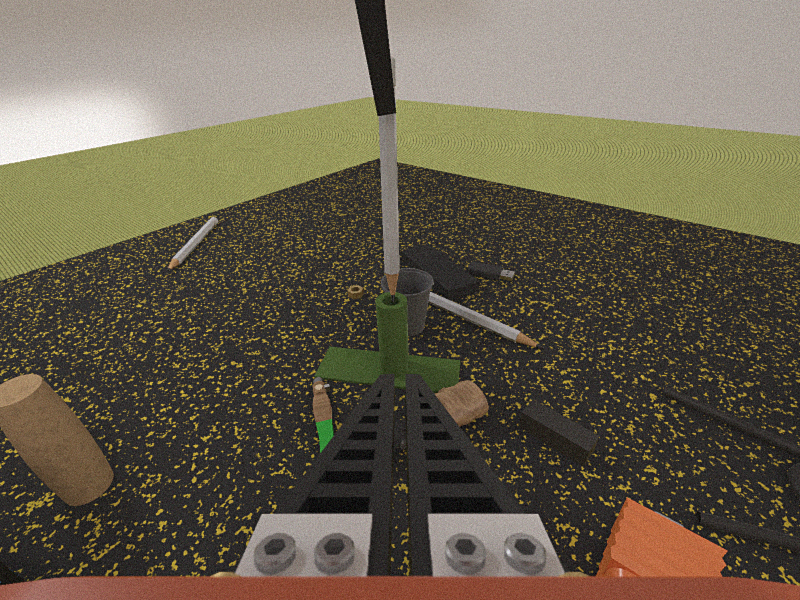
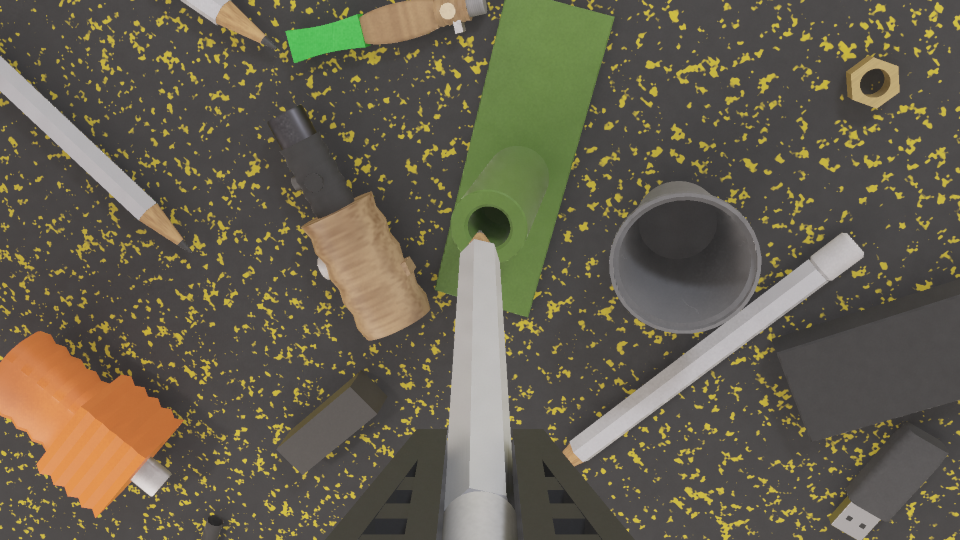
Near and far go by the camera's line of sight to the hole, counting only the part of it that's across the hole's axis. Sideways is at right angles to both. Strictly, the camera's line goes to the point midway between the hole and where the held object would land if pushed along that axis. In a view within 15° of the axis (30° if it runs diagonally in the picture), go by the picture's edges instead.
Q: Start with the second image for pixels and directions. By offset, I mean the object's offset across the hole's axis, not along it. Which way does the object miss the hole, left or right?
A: left
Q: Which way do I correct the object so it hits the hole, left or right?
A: right
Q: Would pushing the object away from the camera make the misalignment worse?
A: Yes
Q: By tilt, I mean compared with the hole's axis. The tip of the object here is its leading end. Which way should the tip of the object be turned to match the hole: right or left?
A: Right
